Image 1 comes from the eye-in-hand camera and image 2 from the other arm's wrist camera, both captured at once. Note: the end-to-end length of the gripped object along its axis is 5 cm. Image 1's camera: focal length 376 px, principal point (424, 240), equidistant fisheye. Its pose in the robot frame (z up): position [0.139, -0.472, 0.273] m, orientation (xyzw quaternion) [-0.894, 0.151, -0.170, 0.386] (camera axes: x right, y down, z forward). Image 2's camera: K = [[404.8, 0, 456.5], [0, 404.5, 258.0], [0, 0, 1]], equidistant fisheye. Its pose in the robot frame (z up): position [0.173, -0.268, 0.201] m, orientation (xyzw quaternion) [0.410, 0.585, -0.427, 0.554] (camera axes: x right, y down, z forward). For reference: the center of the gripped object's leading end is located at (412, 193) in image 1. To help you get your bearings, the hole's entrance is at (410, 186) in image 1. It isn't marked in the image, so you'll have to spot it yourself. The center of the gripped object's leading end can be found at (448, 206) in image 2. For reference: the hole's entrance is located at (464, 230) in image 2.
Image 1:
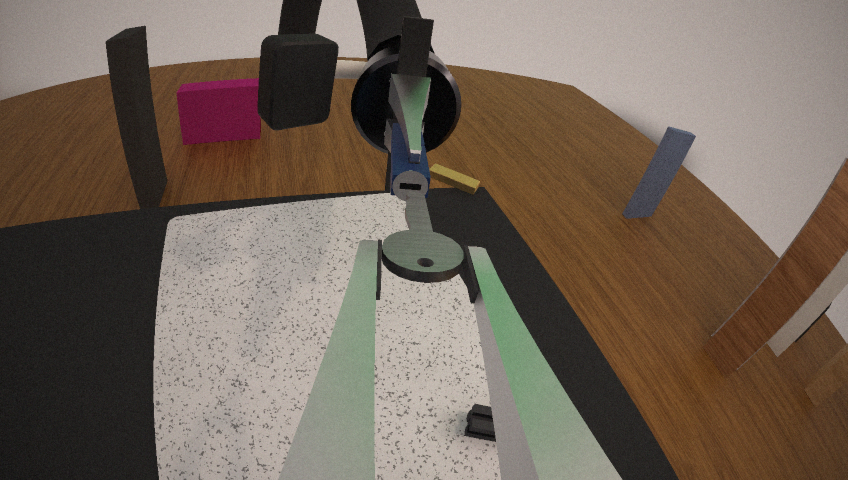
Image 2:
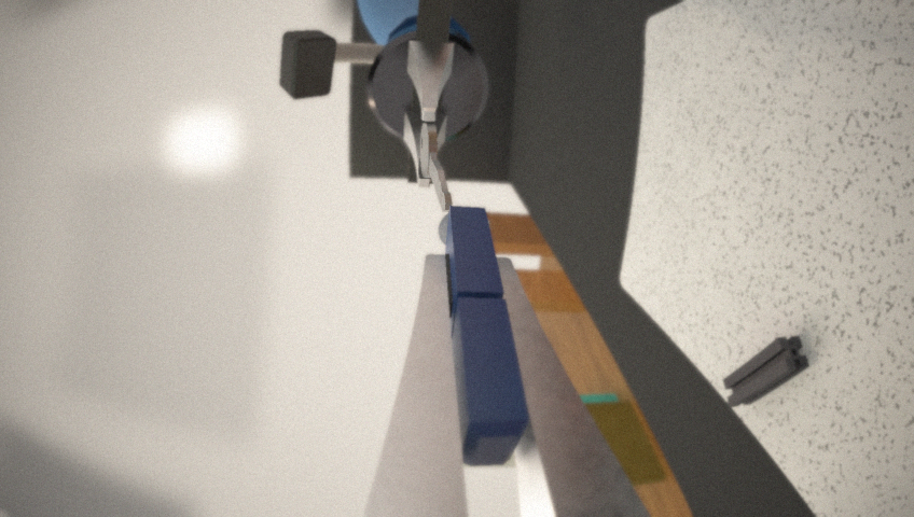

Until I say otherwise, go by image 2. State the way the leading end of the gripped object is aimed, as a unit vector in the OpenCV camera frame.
[0.20, 0.62, -0.76]

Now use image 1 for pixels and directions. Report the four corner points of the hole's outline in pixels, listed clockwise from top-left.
(400, 182), (421, 184), (420, 190), (399, 188)

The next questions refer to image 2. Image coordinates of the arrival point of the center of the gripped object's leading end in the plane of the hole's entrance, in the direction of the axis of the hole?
(450, 229)

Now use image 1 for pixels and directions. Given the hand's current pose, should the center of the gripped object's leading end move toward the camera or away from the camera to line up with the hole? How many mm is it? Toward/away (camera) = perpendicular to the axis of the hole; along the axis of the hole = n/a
3.4 mm away

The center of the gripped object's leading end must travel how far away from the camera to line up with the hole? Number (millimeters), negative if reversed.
3.4

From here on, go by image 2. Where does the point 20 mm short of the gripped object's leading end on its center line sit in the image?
(437, 173)

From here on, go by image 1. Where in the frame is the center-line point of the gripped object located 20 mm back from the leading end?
(416, 219)

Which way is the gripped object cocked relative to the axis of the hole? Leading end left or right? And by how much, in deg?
1° left

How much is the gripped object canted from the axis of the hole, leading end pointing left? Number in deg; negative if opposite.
1

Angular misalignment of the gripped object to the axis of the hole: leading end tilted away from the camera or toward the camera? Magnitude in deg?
8° away

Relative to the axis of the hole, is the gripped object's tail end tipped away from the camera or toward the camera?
Toward

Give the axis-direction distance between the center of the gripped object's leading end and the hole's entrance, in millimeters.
11.4

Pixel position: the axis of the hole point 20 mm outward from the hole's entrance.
(412, 216)

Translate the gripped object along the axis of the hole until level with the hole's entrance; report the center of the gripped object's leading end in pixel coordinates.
(411, 178)

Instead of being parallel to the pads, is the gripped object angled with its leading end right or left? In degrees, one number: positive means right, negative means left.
0

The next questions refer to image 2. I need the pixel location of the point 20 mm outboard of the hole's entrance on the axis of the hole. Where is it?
(459, 192)

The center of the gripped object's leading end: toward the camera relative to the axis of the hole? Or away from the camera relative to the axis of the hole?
Toward
